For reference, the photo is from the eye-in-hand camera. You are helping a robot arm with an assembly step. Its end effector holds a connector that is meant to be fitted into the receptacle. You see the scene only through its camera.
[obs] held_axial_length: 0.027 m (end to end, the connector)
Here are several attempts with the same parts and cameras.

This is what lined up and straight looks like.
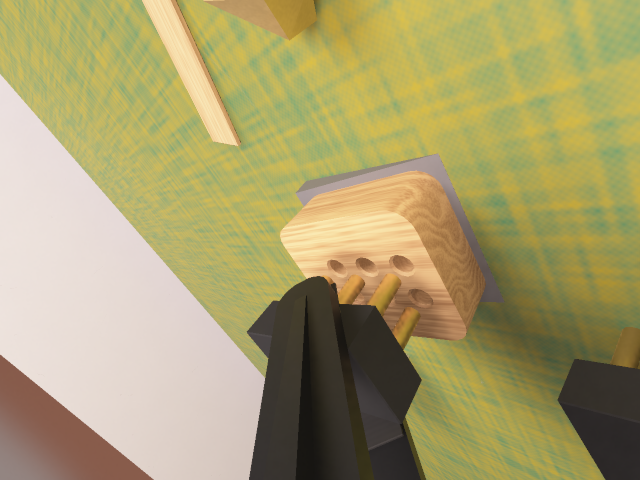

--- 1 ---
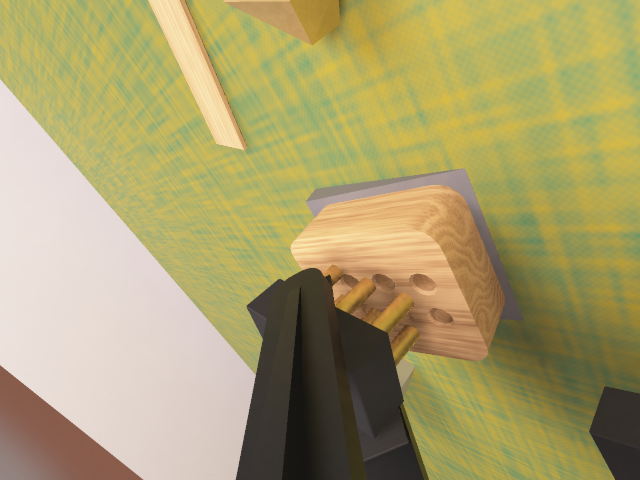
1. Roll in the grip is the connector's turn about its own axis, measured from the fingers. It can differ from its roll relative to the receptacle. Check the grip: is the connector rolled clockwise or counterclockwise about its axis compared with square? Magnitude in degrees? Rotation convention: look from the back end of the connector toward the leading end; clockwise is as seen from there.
16.4° clockwise

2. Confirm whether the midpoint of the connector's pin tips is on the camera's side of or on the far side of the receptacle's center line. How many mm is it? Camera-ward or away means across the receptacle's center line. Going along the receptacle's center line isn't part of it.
1 mm to the far side

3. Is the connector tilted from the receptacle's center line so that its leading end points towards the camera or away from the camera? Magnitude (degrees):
2.9° towards

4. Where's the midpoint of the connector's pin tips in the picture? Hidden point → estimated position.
(372,300)

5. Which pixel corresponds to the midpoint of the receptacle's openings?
(392,299)

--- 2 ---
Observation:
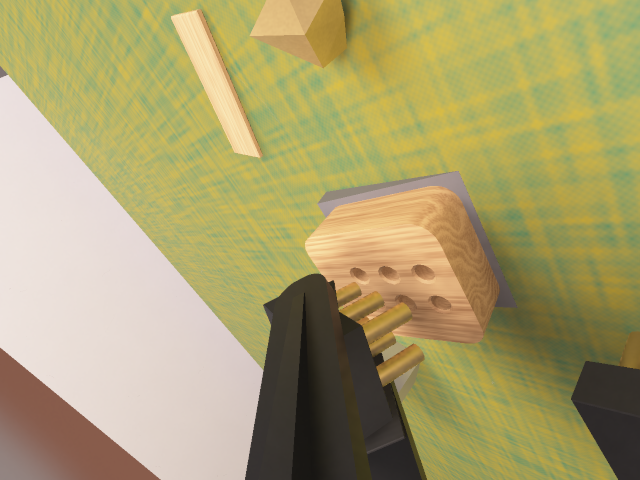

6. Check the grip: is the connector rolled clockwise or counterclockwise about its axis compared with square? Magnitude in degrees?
2.9° counterclockwise

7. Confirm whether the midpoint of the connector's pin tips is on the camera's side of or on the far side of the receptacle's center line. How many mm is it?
6 mm to the camera's side

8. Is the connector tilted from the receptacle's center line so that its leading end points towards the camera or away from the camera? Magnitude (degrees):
5.7° towards

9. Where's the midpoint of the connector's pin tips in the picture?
(385,317)

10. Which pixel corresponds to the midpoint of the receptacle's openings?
(397,289)

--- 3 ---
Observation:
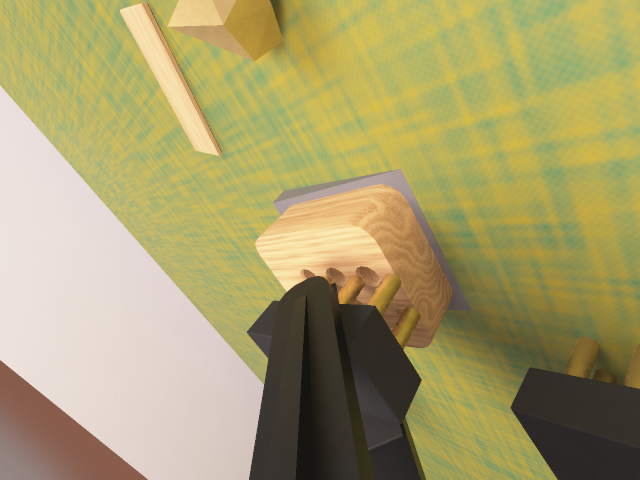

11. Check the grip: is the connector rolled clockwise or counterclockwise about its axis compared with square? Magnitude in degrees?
0.0°

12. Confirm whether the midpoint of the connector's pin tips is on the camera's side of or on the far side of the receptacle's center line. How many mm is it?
6 mm to the camera's side

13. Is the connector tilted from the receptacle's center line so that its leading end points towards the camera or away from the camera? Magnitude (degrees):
0.0°

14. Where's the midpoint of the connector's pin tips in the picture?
(367,296)

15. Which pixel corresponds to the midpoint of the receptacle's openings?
(346,291)

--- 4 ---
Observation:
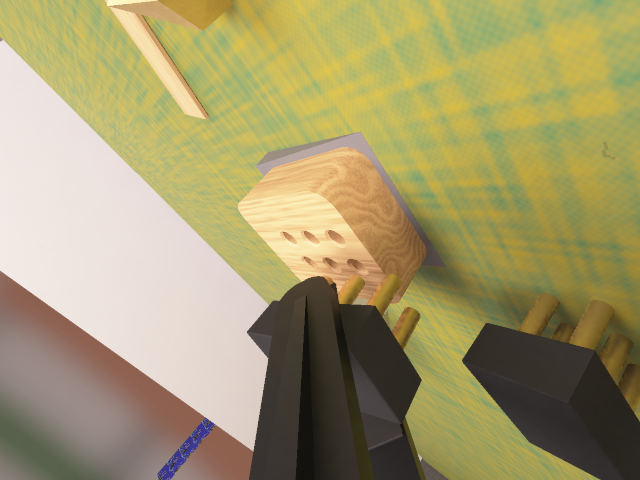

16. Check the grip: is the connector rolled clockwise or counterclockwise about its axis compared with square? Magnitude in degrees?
0.0°

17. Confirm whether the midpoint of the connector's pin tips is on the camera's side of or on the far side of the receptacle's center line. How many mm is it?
8 mm to the camera's side

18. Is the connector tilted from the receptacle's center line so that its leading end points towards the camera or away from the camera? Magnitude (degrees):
9.8° away

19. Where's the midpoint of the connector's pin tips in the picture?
(367,296)

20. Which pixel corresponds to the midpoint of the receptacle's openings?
(321,252)

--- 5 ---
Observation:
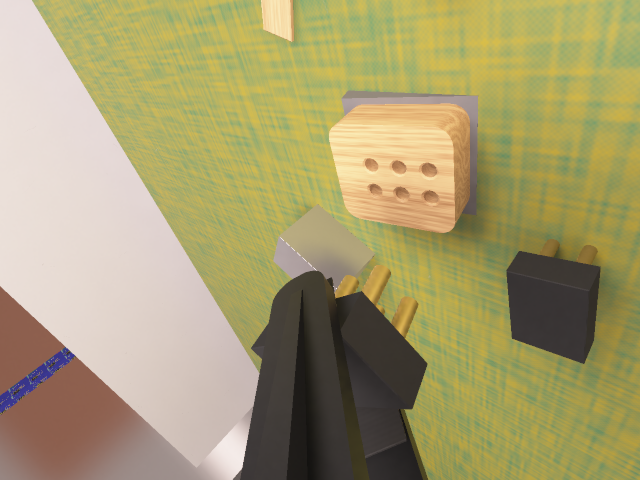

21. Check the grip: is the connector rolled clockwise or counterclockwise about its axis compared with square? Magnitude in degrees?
11.5° counterclockwise

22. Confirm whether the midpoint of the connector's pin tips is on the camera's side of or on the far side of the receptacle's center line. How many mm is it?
8 mm to the camera's side

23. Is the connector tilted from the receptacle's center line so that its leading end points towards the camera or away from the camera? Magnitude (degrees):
3.1° away

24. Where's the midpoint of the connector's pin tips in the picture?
(364,295)

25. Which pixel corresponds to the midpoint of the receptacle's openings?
(399,181)

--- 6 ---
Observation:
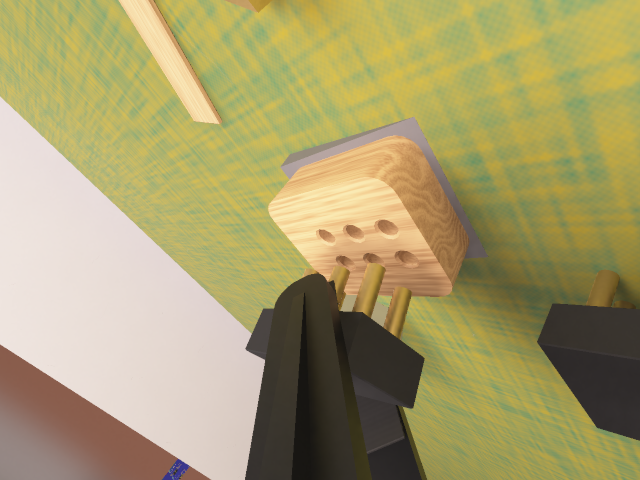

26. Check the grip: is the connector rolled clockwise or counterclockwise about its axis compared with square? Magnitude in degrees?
1.8° counterclockwise

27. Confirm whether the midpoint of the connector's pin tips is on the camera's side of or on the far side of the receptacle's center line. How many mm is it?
3 mm to the camera's side

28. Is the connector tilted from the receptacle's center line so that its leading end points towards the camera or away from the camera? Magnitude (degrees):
7.4° towards

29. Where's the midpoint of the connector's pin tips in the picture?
(355,281)

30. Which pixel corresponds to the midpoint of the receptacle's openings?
(364,248)

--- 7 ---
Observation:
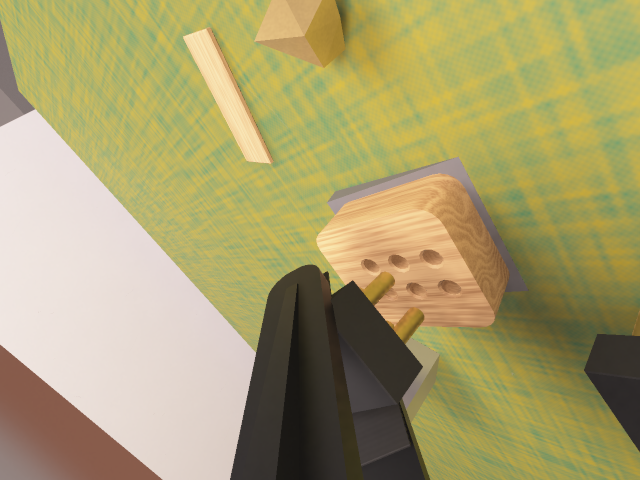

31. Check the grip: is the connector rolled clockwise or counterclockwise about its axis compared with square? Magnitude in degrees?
24.3° counterclockwise

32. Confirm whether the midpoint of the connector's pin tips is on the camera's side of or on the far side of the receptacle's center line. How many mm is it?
2 mm to the camera's side

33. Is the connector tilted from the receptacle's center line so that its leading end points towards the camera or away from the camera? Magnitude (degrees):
8.3° away

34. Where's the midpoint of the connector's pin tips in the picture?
(375,310)

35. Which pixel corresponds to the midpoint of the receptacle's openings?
(407,277)
